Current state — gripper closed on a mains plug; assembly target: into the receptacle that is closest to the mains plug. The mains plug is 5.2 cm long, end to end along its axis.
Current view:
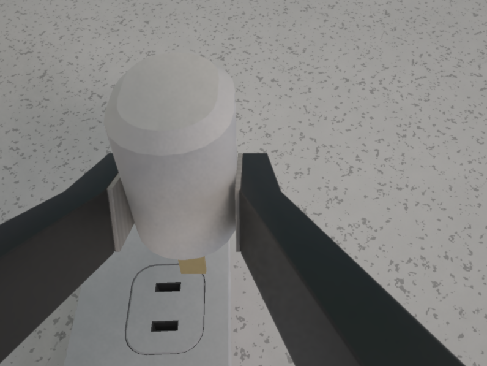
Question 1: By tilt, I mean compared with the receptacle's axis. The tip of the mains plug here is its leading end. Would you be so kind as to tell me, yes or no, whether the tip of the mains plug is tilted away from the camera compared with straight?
No

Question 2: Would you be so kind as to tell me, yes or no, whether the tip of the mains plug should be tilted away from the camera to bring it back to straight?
Yes

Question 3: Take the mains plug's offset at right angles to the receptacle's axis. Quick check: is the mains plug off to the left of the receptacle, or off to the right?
It's off to the right.

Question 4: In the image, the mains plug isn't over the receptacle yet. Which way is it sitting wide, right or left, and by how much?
Right, 12 mm

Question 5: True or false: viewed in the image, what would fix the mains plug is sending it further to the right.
False

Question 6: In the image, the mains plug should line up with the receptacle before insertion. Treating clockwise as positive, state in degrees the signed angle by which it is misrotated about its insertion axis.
+2°

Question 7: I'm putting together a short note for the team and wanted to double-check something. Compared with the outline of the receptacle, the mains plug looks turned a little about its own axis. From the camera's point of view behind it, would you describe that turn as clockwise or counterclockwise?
Clockwise

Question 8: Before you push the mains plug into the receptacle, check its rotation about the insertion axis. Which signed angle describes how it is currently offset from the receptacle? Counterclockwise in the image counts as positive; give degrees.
-2°
